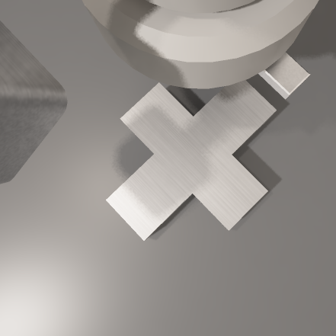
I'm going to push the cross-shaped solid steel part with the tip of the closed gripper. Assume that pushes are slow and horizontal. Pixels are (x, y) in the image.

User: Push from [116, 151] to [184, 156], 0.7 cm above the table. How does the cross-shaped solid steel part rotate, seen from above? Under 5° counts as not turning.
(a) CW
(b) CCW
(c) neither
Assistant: c
